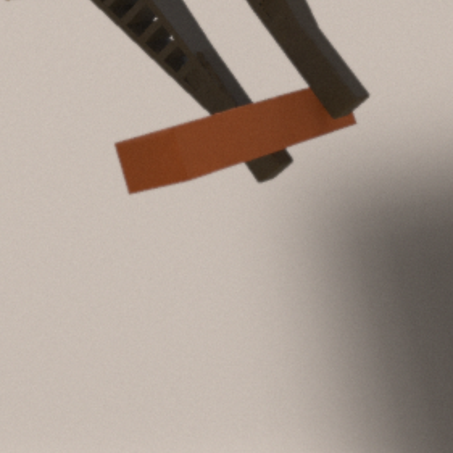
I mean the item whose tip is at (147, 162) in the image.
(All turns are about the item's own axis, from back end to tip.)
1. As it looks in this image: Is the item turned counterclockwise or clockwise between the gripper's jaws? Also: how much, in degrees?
Clockwise, 22 degrees
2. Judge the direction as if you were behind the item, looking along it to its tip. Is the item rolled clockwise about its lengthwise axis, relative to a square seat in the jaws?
No
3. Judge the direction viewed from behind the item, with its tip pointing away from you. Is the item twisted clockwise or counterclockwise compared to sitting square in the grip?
Counterclockwise
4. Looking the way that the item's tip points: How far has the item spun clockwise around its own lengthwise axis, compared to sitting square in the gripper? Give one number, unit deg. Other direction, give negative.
-22
